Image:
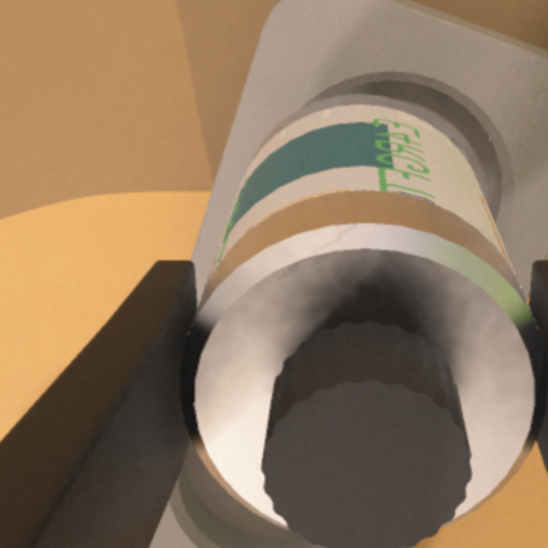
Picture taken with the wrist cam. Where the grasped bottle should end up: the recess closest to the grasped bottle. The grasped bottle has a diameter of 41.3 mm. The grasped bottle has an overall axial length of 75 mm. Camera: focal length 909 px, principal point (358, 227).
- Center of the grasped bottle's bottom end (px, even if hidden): (359, 208)
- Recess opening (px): (389, 195)
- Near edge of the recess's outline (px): (383, 82)
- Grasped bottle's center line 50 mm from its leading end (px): (363, 347)
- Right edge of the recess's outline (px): (503, 188)
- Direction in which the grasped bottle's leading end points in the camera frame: [-0.01, -0.36, 0.93]
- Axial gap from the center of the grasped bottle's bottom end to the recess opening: 12.4 mm
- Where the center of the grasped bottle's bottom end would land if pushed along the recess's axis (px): (359, 186)

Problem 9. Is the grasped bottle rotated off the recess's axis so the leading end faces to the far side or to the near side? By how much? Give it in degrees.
Near side, 1 degree

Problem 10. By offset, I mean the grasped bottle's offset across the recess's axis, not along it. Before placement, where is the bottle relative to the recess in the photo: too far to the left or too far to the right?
It's too far to the left.

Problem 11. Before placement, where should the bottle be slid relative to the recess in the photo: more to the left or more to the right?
It should be slid more to the right.

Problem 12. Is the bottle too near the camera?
Yes

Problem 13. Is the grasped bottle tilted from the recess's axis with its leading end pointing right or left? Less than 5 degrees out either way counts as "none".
none
